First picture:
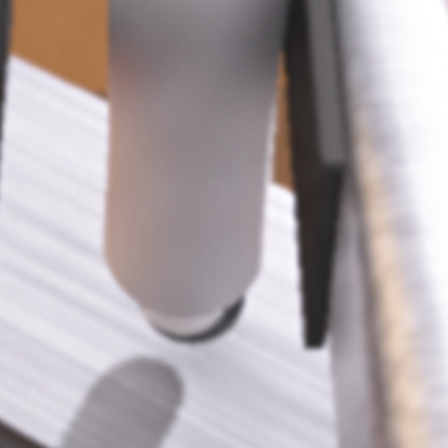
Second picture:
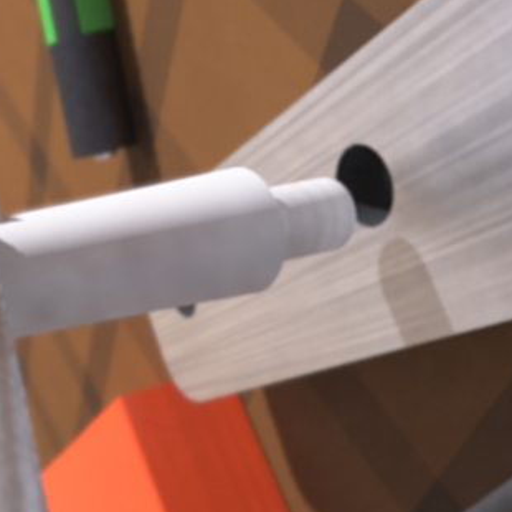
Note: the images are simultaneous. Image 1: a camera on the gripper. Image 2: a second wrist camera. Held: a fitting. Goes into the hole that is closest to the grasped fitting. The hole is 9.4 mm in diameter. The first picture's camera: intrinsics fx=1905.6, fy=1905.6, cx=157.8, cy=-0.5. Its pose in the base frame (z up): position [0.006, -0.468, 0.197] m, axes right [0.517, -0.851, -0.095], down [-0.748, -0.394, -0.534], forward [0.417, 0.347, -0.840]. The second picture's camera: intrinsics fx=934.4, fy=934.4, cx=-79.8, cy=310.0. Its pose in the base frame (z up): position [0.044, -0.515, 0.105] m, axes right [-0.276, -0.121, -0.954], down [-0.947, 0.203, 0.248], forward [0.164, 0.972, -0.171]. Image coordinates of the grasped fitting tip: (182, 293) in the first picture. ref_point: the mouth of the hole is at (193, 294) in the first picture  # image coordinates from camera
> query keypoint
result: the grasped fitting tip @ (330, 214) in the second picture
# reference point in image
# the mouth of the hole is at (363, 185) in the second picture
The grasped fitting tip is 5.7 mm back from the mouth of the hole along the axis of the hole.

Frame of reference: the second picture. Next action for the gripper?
Swing the fitting's rear end 3° toward the bottom of the picture and 5° to the far side, pivoting on its tip. Shift the fitting 2.1 mm toward the top of the picture and 1.1 mm to the far side. Then slide it straight in.
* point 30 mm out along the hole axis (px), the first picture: (162, 141)
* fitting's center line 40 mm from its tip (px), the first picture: (193, 76)
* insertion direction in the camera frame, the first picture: [0.10, 0.53, 0.84]
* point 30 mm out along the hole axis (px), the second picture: (123, 248)
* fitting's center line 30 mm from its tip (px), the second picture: (90, 262)
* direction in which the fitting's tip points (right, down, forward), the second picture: [0.95, -0.19, 0.26]
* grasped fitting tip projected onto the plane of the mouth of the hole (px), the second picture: (374, 202)
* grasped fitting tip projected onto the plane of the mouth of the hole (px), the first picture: (187, 318)
